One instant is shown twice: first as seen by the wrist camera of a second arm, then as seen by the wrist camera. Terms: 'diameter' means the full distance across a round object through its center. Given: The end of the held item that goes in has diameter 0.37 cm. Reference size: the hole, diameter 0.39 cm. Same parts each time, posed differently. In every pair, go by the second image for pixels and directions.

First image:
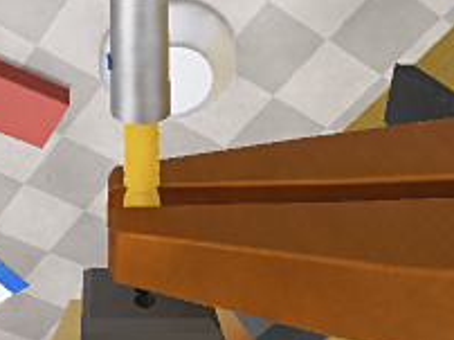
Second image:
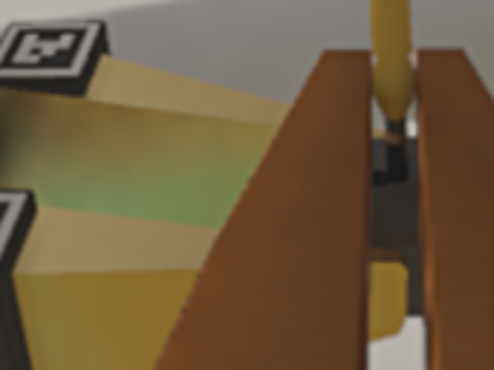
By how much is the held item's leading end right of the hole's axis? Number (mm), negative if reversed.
3
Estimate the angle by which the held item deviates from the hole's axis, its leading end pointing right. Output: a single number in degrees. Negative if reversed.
1
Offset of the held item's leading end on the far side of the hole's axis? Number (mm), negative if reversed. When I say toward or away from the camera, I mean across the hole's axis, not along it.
0
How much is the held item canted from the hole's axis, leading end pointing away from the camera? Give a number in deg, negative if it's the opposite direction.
-2
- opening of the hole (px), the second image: [379, 178]

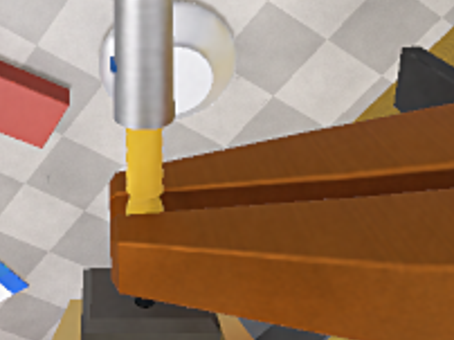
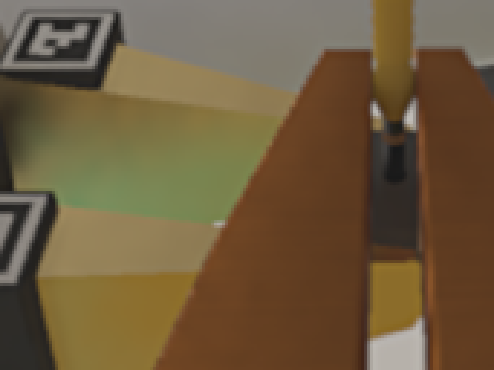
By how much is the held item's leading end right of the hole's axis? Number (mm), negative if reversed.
0
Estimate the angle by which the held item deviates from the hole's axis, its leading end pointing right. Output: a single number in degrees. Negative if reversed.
0
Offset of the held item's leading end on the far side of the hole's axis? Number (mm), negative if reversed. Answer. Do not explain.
0
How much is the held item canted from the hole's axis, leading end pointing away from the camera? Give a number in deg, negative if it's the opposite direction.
-2
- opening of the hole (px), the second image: [395, 174]

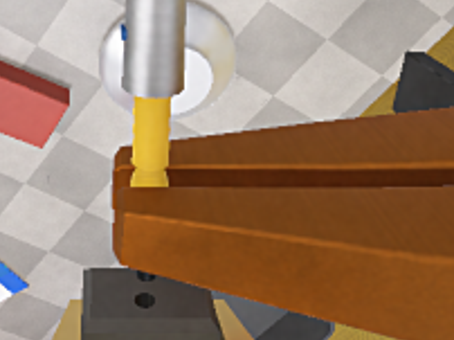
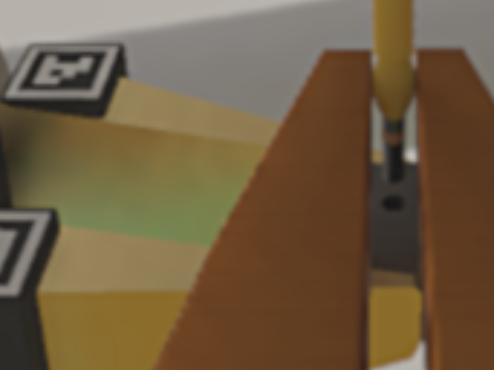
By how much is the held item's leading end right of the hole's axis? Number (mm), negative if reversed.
0
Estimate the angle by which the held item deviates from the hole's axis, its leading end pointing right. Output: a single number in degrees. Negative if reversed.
0
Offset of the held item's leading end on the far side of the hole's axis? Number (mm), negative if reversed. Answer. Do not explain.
0
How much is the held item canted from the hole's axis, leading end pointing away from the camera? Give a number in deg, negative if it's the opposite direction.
0
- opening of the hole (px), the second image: [394, 203]
